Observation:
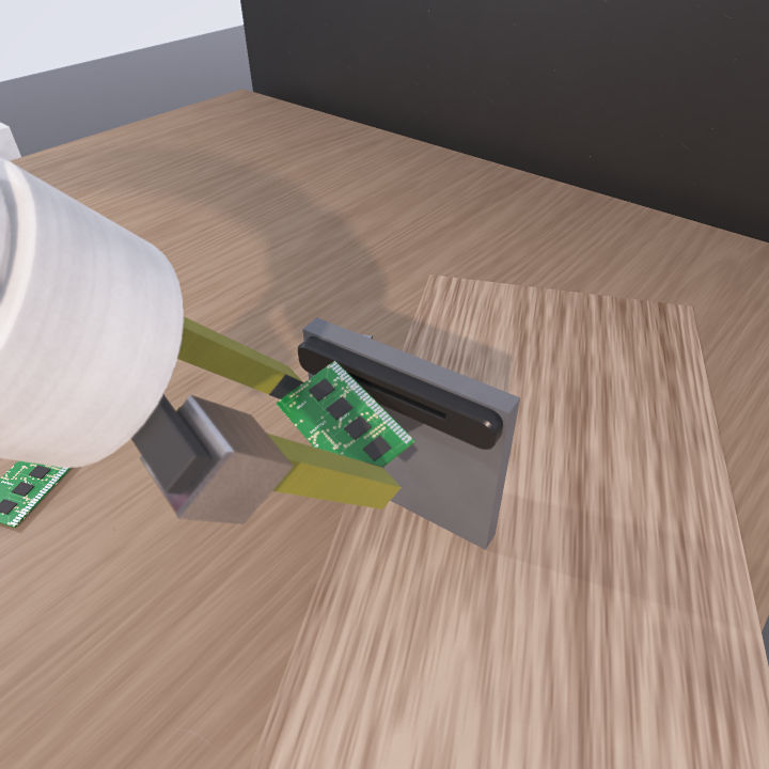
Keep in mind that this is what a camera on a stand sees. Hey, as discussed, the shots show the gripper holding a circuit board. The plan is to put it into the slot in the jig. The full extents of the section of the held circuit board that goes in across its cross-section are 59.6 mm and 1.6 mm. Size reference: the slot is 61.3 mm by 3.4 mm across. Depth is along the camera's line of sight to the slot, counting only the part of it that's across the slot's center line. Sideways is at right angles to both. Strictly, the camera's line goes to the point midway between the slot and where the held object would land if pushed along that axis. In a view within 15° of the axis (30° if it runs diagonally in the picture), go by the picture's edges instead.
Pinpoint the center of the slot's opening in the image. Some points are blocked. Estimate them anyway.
(388, 393)
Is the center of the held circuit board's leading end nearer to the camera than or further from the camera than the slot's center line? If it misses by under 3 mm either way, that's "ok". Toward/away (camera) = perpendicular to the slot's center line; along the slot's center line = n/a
nearer
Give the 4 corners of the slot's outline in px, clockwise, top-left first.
(337, 368), (444, 414), (444, 419), (337, 373)
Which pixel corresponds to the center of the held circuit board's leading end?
(373, 399)
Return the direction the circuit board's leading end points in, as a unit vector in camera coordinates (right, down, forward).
[0.77, -0.57, 0.27]
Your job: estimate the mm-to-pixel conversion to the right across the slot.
2.1
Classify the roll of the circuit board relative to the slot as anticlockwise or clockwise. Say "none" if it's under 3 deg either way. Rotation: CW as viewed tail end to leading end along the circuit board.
clockwise
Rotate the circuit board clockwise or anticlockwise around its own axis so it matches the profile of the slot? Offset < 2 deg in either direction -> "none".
anticlockwise
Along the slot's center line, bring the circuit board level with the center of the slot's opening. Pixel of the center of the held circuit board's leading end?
(388, 383)
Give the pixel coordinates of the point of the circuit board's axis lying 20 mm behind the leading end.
(339, 424)
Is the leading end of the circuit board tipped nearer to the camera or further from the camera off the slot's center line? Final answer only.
nearer
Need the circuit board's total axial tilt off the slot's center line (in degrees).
24
